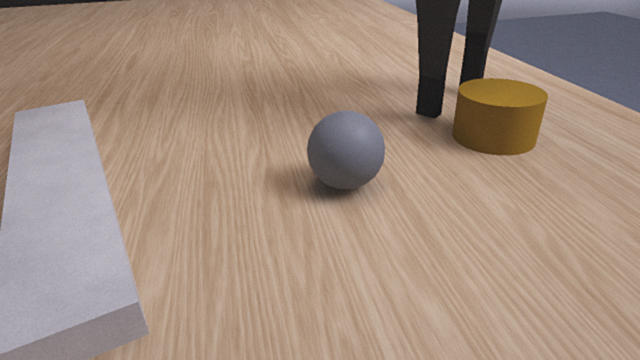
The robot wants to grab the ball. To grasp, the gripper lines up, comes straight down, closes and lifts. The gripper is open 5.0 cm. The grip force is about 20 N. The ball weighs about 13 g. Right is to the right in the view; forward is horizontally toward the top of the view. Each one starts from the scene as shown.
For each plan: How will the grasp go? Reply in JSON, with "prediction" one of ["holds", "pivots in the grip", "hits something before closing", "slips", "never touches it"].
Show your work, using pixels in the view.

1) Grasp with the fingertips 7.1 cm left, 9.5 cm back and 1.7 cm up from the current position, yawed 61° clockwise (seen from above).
Open fingertips: (293, 141) and (407, 149)
Their height above the table: 2.0 cm
Way in: clear.
The fingers overlap it by 1.4 cm from their tips.
Width at the pads: 3.2 cm
Once gripped, the pads press on it about 10° from head-on.
Weight: about 13 g
Center of mass: (345, 150), 0.1 cm horizontally from the middle of where it's gripped
The pads can hold that.
Answer: {"prediction": "holds"}

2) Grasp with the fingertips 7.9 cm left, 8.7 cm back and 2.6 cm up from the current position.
Open fingertips: (290, 139) and (363, 102)
Their height above the table: 2.9 cm
Way in: clear.
The fingers overlap it by 0.5 cm from their tips.
They meet a corner or a slope.
That's too steep for friction to hold.
Answer: {"prediction": "slips"}
